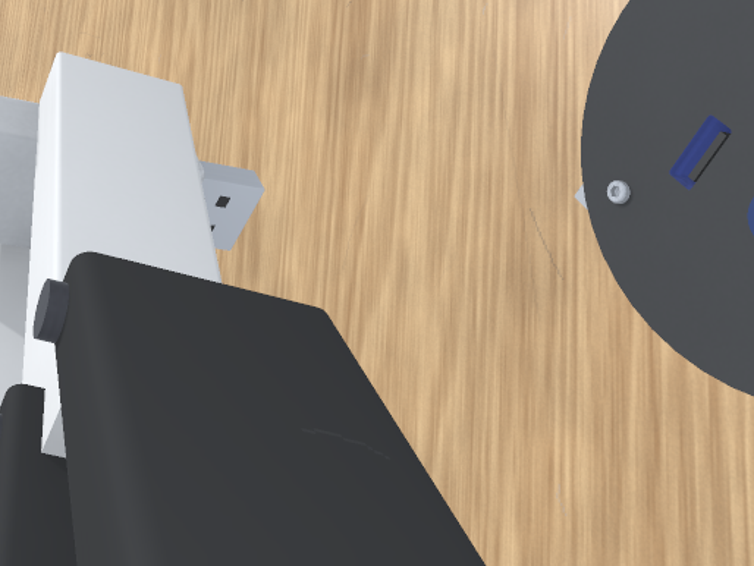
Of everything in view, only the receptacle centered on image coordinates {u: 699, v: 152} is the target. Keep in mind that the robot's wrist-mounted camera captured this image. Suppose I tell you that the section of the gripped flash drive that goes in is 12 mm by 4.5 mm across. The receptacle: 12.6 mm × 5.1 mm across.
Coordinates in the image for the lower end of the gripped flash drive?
[243, 211]

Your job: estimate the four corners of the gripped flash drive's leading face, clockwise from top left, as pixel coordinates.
[255, 169], [266, 189], [231, 251], [220, 231]

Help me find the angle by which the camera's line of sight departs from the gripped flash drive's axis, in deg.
58 degrees

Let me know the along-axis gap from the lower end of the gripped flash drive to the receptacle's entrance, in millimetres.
81 mm

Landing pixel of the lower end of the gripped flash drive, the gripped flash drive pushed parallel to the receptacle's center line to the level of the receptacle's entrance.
[632, 273]

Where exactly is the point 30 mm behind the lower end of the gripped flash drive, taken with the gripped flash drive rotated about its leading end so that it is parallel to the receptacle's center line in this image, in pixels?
[57, 181]

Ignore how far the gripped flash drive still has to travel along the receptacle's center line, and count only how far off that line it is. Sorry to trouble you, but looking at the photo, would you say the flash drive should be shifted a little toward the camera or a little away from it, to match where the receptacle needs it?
toward

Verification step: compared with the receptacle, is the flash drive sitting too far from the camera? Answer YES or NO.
YES

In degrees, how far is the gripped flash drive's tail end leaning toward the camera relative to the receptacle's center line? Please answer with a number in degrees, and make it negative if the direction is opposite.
0
